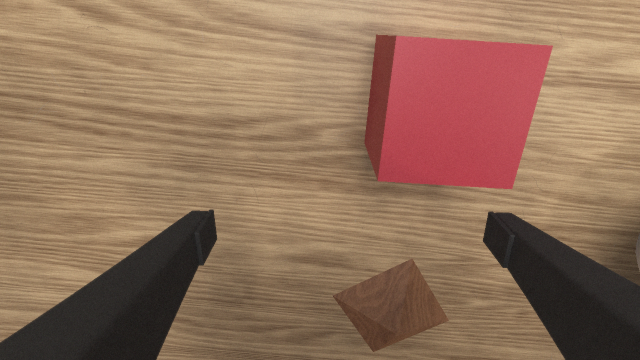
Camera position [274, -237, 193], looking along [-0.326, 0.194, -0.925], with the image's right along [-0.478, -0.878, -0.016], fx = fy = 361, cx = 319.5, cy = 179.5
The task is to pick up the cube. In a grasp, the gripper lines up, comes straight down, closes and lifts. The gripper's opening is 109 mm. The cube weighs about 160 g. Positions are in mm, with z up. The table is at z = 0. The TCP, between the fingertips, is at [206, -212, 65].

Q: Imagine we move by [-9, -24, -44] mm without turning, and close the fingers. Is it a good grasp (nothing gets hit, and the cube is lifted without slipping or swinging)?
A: No.
